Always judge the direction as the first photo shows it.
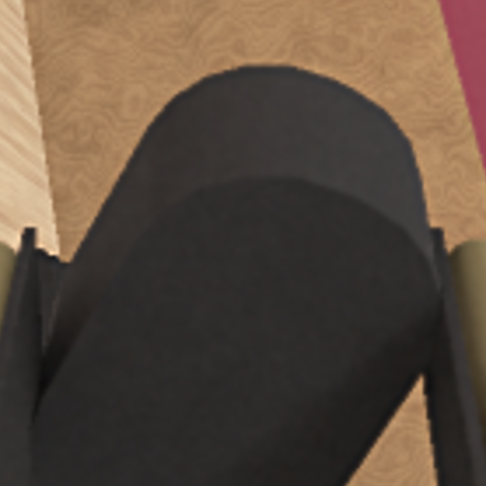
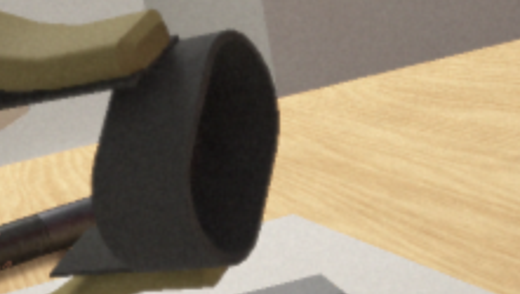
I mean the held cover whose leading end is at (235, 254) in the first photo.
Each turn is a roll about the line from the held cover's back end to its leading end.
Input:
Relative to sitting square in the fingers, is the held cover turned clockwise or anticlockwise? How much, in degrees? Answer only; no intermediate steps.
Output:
28° clockwise
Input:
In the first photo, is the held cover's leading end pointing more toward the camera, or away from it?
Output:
Away
